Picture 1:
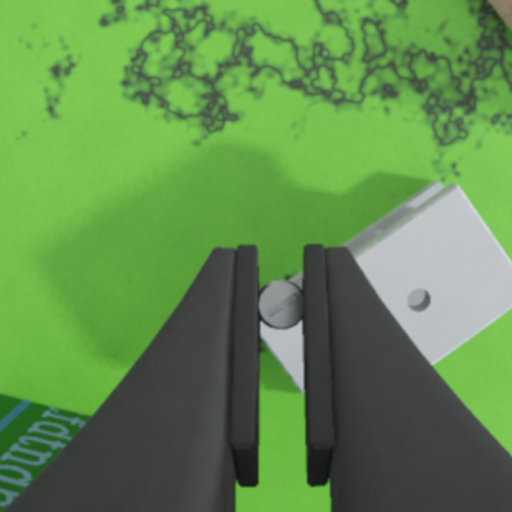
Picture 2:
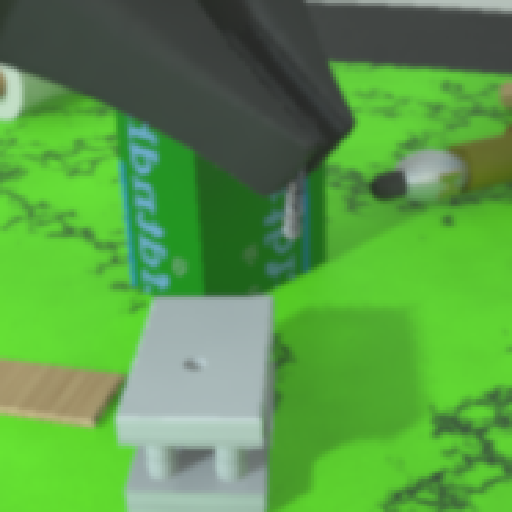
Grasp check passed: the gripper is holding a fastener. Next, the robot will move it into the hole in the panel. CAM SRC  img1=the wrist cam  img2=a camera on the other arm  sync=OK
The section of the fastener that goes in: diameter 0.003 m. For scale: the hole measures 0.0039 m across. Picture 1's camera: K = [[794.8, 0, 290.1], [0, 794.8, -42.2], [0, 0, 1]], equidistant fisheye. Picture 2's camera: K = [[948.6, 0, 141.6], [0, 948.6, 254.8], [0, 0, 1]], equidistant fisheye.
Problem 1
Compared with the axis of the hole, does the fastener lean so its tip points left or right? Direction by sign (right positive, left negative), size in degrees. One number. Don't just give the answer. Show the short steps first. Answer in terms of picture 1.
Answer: Tip at (258, 306)
20 mm back along its center line: (278, 305)
If it were straight, that would be at (253, 339)
The difference has a component of 24.9 px right
At about 8.83 px/mm, that's 24.9 / 8.83 = 2.8 mm
Its tail end leans asin(2.8 / 20) = 8° that way, so its tip points left
=> -8

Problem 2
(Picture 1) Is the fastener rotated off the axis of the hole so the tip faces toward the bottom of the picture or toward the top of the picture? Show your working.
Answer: Tip at (258, 306)
20 mm back along its center line: (278, 305)
If it were straight, that would be at (253, 339)
The difference has a component of 33.2 px toward the top of the picture
At about 8.34 px/mm, that's 33.2 / 8.34 = 4.0 mm
Its tail end leans asin(4.0 / 20) = 12° that way, so its tip points toward the bottom of the picture
=> Down

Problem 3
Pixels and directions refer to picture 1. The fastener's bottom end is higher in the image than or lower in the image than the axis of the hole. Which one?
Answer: Higher

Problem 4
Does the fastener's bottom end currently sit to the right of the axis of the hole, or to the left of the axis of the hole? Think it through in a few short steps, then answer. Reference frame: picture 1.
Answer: Tip at (258, 306), hole at (419, 300)
Gap along the axis ≈ 14.6 mm
Pushed straight in, it lands at (260, 289)
Its miss has a component of 159.0 px left
Scale that way ≈ 6.39 px/mm
Offset = 159.0 / 6.39 = 24.9 mm
=> Left
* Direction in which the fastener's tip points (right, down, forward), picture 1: [-0.15, 0.43, 0.89]
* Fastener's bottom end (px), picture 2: (292, 233)
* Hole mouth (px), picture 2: (195, 363)
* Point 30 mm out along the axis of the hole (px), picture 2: (182, 195)
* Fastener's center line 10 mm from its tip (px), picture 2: (295, 186)
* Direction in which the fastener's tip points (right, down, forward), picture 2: [0.04, 0.77, 0.63]
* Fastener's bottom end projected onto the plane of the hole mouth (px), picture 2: (293, 306)

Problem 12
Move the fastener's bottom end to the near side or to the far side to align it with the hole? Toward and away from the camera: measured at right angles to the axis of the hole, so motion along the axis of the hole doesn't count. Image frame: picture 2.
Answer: Near side
